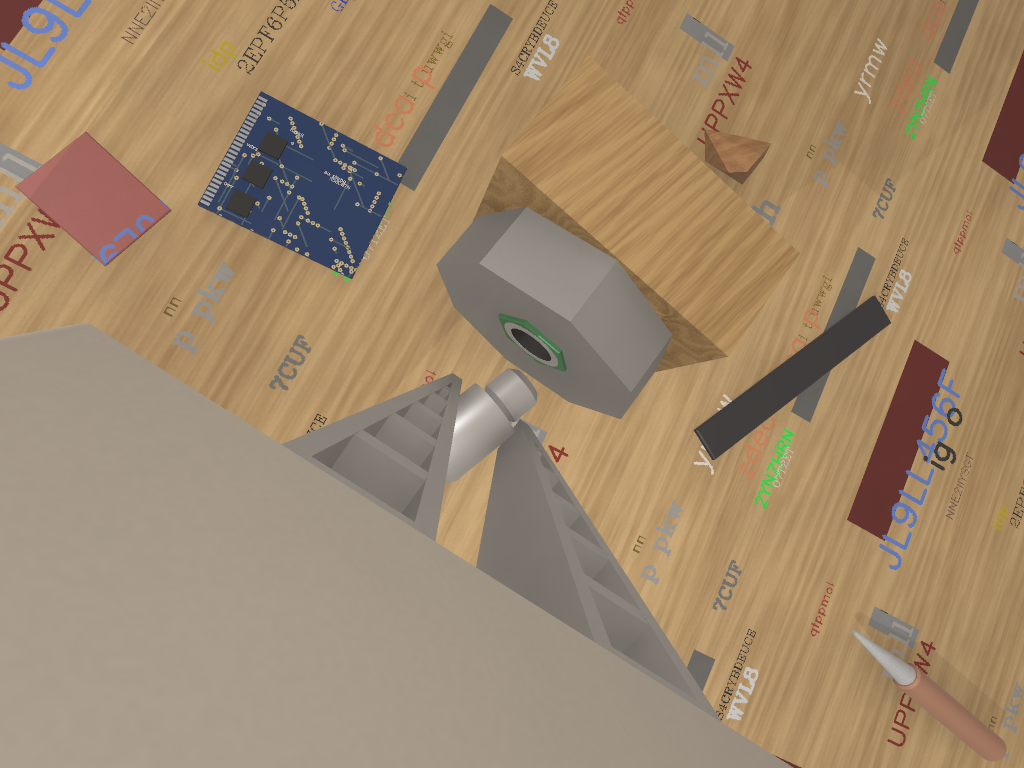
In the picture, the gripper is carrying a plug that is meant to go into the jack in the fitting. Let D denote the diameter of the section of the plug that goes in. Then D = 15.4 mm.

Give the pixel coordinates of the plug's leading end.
(526, 382)
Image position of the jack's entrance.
(531, 344)
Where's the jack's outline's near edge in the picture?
(535, 338)
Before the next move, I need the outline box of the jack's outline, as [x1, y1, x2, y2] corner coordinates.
[511, 328, 551, 360]
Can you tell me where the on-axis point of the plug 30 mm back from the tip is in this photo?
(456, 438)
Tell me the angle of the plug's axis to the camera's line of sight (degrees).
79°
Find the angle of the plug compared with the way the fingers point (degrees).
72°
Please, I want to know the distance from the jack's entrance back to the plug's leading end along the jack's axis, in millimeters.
7.4 mm
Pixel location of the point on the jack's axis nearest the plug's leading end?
(517, 362)
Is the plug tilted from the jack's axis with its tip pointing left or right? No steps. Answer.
Right
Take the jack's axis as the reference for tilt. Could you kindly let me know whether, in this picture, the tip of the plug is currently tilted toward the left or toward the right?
The tip is tilted toward the right.
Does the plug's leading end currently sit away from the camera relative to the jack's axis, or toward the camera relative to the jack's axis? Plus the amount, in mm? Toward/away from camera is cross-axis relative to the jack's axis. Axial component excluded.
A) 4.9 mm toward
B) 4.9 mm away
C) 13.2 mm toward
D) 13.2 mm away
D
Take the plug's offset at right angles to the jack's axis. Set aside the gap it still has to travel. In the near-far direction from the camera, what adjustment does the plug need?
Move it nearer the camera.
